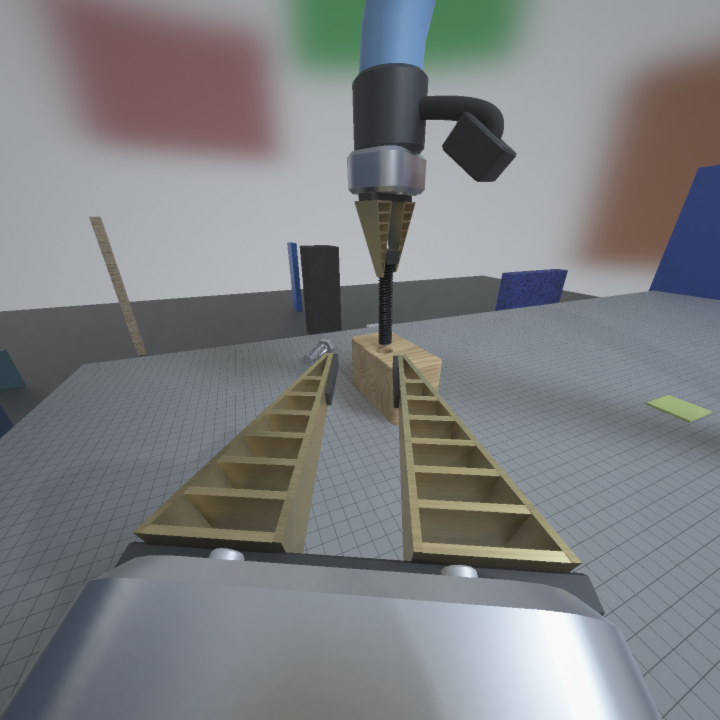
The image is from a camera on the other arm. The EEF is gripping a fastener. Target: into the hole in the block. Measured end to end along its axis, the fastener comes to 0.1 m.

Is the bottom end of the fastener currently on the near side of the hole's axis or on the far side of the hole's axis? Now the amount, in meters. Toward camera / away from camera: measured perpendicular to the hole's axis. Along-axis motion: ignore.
Unclear from this view: probably between 0.0000 m and 0.0130 m to the far side. A closer look or another angle would help.

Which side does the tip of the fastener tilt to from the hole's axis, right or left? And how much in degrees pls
right, 1 degree

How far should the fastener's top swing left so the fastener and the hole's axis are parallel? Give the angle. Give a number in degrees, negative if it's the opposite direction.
-1
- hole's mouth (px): (383, 350)
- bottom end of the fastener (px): (385, 342)
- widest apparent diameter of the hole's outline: 15 px
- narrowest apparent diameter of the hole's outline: 6 px
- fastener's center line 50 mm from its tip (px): (385, 299)
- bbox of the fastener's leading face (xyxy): [378, 340, 391, 345]
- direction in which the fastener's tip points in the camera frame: [0.03, 0.89, 0.45]
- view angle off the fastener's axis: 67 degrees
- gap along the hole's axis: 0.0066 m
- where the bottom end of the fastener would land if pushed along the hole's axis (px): (384, 348)
